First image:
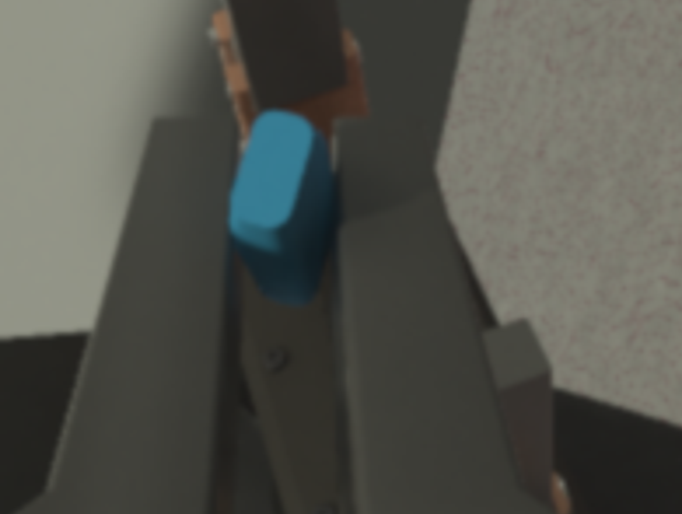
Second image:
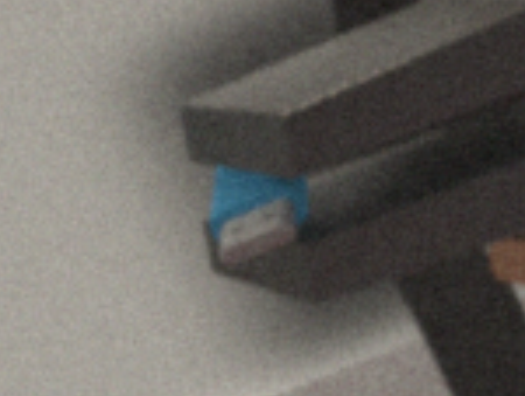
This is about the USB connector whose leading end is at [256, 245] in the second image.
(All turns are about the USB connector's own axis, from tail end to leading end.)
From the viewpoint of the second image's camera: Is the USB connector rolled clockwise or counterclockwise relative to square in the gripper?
Counterclockwise
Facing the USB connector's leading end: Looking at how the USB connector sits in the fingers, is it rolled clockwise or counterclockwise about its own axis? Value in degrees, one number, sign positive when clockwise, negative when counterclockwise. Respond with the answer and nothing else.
-17
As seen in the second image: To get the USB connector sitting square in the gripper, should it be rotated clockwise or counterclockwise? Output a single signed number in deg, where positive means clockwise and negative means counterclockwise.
+17
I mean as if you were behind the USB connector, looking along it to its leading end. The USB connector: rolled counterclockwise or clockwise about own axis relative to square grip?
Clockwise
